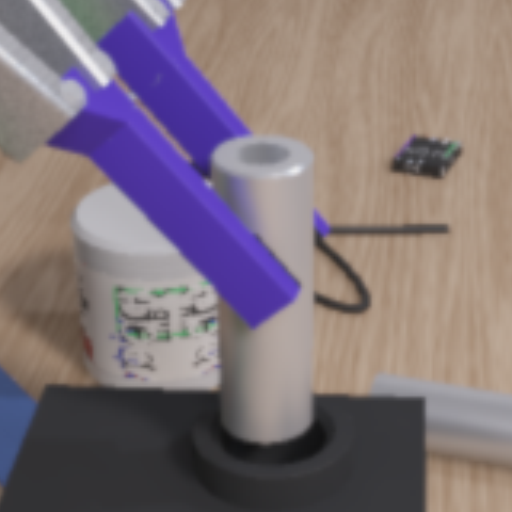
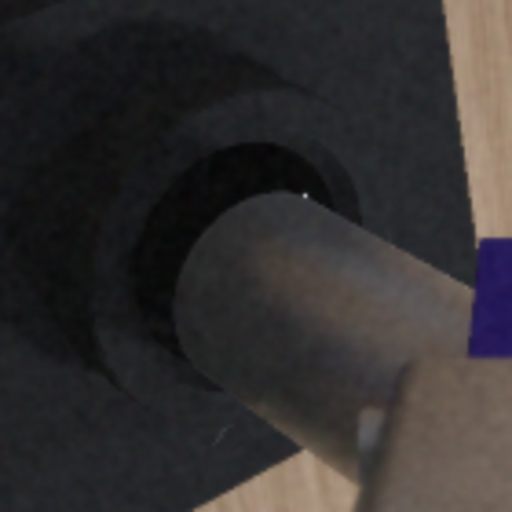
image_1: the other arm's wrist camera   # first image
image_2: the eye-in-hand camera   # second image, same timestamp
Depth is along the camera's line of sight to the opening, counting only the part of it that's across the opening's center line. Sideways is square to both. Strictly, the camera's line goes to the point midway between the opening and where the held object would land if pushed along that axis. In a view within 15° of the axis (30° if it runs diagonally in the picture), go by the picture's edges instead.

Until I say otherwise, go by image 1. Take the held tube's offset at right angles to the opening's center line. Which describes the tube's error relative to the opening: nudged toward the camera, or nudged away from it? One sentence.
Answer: It's nudged toward the camera.

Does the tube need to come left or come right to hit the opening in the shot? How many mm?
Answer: Right, 1.3 mm

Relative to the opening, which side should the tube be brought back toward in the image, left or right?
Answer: Right
